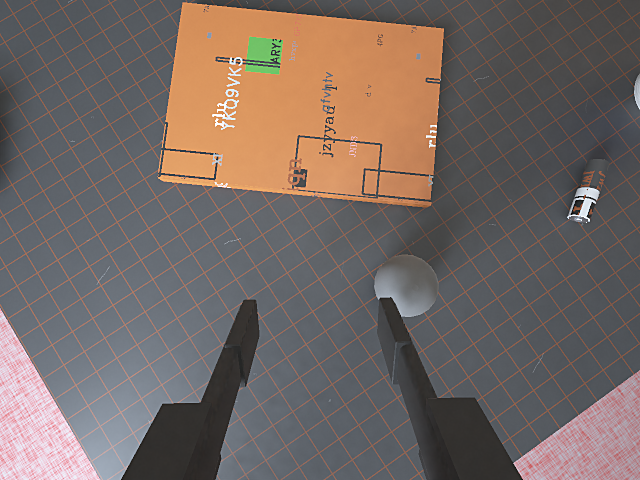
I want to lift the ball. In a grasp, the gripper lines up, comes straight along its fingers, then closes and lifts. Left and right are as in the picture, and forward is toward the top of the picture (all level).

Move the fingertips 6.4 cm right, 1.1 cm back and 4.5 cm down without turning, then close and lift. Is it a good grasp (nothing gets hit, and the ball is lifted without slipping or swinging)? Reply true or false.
false
